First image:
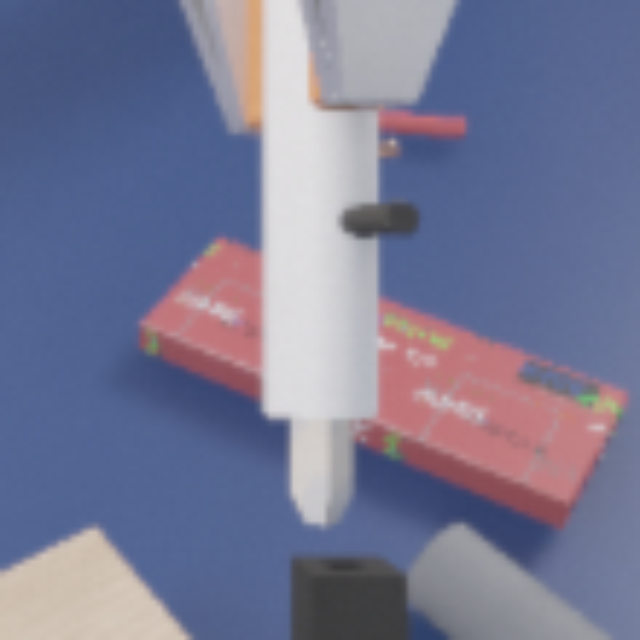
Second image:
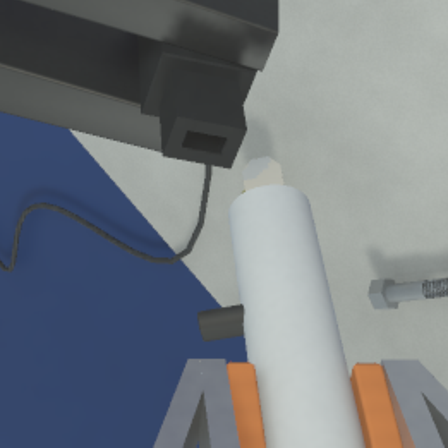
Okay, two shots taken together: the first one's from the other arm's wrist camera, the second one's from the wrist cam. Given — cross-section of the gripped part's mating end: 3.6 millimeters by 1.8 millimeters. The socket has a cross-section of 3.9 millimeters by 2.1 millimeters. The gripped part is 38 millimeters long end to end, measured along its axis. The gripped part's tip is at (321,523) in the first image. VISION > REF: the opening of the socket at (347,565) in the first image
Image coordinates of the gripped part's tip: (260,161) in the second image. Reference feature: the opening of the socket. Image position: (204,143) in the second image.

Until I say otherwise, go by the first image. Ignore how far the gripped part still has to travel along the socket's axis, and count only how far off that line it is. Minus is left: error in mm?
-1.5 mm
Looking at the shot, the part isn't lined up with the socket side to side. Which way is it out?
Left
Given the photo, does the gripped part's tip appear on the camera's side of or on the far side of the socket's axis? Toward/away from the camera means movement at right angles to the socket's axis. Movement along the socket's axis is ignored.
Far side
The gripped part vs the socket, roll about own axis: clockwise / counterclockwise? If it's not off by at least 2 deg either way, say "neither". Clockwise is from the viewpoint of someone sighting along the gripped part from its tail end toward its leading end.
Counterclockwise
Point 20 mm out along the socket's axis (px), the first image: (346,207)
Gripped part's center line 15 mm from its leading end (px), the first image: (320,270)
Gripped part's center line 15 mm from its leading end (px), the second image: (282,285)
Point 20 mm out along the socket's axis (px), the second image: (224,312)
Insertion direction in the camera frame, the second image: [0.00, -0.55, 0.84]
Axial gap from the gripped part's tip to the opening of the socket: 1.6 mm
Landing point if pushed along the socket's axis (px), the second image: (258,149)
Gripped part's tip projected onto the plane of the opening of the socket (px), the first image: (321,551)
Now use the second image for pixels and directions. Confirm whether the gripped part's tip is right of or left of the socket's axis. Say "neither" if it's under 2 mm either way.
Right
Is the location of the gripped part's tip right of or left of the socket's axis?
Right
